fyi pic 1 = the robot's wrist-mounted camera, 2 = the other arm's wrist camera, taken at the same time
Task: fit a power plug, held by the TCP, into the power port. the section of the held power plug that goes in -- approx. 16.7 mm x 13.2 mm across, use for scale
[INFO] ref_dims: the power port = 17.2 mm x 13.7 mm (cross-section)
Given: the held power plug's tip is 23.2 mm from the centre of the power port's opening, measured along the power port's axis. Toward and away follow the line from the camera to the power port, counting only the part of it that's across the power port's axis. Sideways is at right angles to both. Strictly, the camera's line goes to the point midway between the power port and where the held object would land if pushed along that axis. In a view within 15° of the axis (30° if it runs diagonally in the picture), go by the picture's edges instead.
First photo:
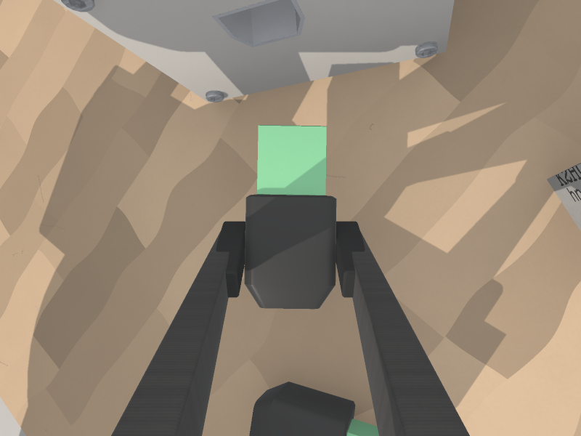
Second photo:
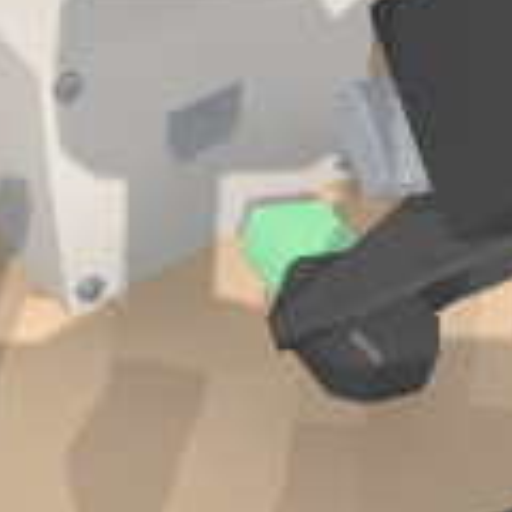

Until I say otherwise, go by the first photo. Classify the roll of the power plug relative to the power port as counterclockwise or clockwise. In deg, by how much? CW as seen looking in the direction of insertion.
clockwise, 19°
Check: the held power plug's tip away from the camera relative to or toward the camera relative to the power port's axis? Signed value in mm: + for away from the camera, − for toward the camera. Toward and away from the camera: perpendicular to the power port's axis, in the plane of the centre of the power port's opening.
11
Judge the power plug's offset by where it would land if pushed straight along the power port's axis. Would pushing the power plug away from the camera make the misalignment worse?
Yes
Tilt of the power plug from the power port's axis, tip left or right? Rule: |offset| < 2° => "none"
right
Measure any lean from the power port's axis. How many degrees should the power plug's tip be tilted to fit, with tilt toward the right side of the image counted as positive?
-5°
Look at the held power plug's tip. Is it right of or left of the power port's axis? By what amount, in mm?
right, 5 mm
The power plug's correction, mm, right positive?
-5 mm
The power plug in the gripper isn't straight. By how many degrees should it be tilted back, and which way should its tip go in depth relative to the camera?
2°, tip away from the camera
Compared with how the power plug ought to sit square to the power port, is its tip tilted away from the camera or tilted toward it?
Toward it
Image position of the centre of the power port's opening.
(264, 24)
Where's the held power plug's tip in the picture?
(292, 132)
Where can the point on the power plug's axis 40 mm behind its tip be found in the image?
(289, 285)
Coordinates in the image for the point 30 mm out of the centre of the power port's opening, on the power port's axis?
(272, 147)
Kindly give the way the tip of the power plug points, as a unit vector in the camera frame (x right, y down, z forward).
[0.02, -1.00, 0.04]
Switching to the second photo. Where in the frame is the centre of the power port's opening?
(204, 124)
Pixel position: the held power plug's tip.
(276, 229)
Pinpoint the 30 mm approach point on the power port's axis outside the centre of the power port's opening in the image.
(292, 207)
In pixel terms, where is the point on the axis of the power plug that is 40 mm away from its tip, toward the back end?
(387, 359)
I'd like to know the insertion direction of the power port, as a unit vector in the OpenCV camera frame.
[-0.64, -0.59, 0.49]
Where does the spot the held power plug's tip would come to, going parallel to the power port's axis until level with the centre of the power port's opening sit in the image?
(211, 166)
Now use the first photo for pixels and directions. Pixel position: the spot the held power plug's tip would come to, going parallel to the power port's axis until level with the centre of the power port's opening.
(285, 48)
